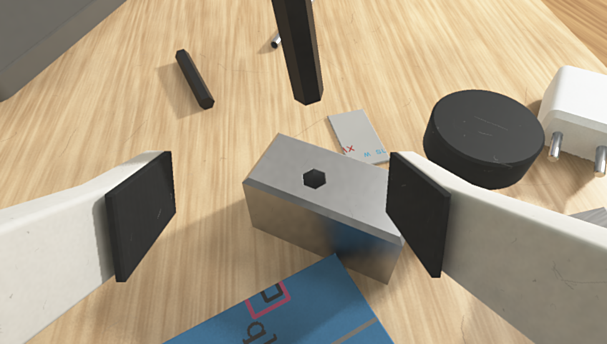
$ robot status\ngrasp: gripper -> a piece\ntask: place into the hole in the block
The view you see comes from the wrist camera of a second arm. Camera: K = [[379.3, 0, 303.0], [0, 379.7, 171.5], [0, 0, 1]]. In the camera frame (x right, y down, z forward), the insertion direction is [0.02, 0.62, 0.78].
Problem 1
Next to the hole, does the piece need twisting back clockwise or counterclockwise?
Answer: counterclockwise
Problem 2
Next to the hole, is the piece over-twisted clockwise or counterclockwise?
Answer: clockwise
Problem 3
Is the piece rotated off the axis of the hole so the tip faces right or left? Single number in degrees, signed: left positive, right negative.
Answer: -7
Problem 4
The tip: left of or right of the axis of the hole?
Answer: Left
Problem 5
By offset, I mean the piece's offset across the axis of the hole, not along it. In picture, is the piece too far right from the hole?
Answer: No
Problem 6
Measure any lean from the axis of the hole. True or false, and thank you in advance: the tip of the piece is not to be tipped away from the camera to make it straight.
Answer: True
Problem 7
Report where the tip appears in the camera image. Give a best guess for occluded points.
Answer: [309, 94]
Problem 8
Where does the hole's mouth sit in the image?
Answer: [314, 178]
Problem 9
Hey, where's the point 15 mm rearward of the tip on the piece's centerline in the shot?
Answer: [301, 51]
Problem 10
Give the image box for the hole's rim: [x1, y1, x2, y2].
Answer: [302, 168, 325, 188]
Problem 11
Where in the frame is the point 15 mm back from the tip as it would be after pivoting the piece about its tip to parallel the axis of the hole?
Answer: [308, 48]
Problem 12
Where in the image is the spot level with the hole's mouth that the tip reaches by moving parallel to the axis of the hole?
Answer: [309, 179]
